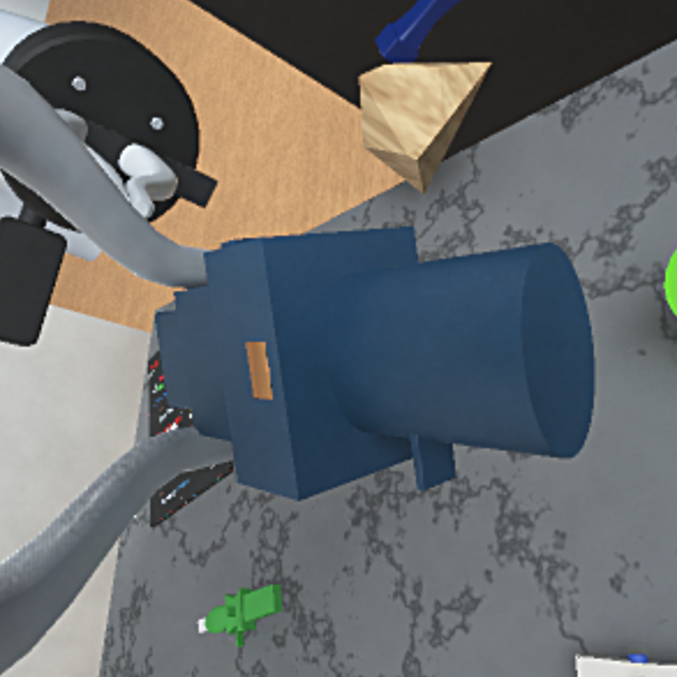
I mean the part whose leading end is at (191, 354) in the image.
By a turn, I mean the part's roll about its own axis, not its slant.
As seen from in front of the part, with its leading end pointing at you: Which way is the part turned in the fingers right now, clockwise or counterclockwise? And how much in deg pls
Clockwise, 9 degrees
